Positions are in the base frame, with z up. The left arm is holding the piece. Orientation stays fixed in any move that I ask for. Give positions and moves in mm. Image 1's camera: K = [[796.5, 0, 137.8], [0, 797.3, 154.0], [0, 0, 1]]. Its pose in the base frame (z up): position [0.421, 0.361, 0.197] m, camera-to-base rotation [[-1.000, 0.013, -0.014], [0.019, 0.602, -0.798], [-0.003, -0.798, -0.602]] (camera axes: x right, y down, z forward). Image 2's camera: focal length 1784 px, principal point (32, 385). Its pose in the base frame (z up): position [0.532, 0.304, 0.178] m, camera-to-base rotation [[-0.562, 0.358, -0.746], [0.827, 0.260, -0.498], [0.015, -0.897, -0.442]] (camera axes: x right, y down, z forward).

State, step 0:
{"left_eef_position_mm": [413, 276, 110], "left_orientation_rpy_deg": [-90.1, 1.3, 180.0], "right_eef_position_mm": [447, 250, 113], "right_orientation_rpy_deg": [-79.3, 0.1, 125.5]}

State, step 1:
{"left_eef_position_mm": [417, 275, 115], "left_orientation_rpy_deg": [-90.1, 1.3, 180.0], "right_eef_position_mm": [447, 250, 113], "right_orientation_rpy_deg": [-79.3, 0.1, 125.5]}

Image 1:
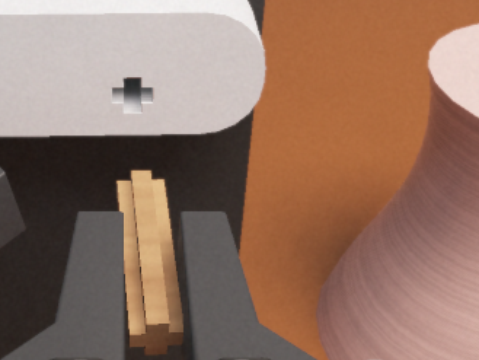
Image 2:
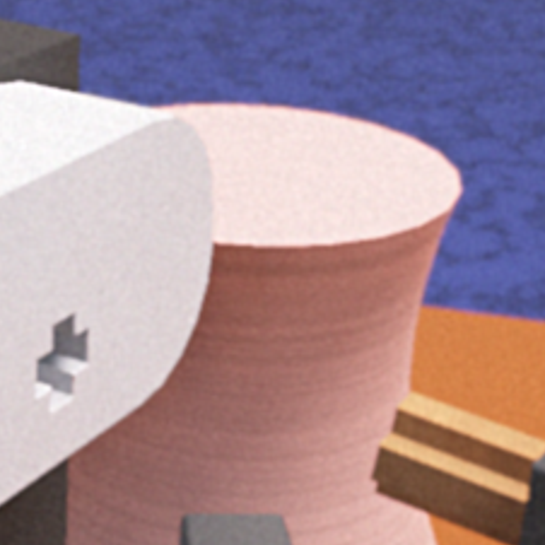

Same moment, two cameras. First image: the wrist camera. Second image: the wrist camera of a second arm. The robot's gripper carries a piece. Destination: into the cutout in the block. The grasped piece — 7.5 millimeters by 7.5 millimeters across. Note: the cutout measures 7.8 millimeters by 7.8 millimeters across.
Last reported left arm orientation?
[-90.1, 1.3, 180.0]
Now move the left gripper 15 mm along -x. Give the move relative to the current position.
[-15, 0, 0]
